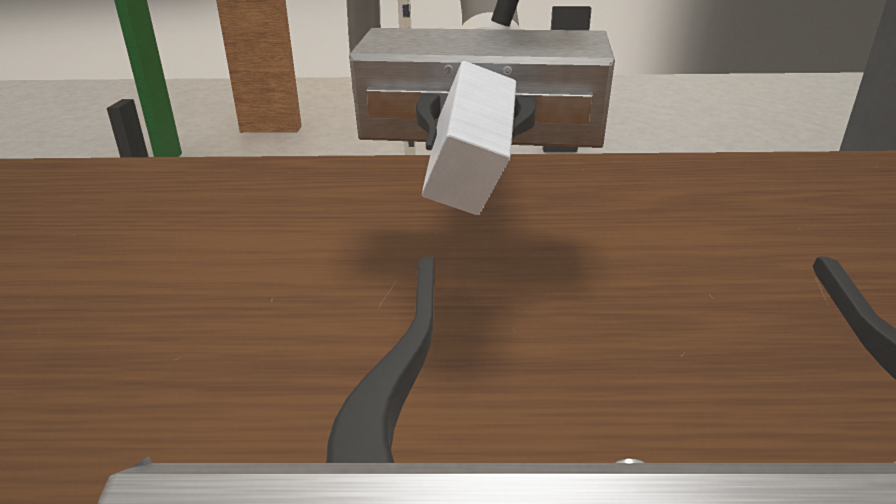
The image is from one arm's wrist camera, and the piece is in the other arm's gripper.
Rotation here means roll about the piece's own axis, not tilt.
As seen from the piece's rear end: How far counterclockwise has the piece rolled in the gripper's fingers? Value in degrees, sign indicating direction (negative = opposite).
22
